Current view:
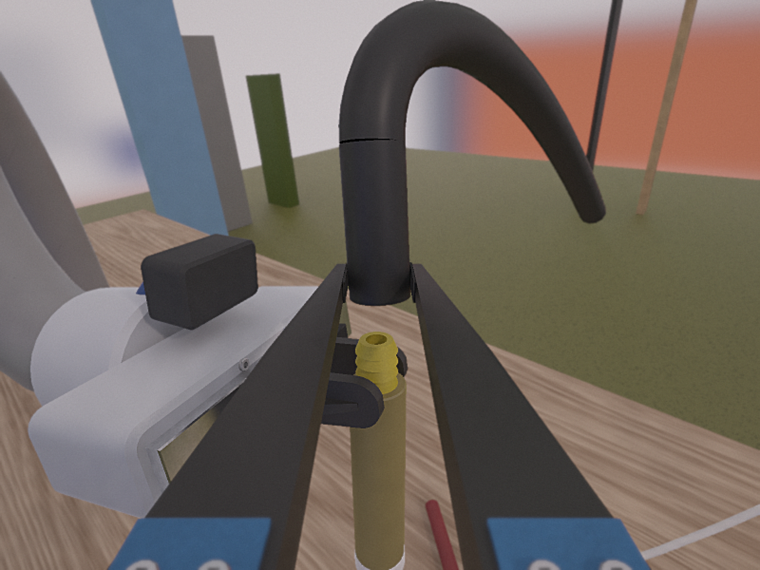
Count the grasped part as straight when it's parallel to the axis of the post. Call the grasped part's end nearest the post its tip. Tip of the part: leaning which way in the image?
Right

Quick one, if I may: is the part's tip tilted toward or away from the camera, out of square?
Toward

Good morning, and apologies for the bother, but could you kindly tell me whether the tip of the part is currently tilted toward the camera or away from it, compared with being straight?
Toward

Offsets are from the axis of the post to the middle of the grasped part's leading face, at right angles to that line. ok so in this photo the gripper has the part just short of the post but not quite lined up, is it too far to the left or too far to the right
too far to the right

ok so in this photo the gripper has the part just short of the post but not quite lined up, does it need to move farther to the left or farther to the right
farther to the left

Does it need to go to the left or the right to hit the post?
left
